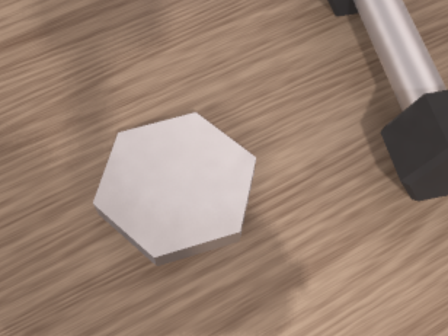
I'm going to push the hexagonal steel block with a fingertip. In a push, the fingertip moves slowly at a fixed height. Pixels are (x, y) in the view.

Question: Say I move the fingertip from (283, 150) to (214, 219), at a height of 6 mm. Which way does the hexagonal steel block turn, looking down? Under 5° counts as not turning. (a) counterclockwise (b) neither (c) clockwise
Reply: c
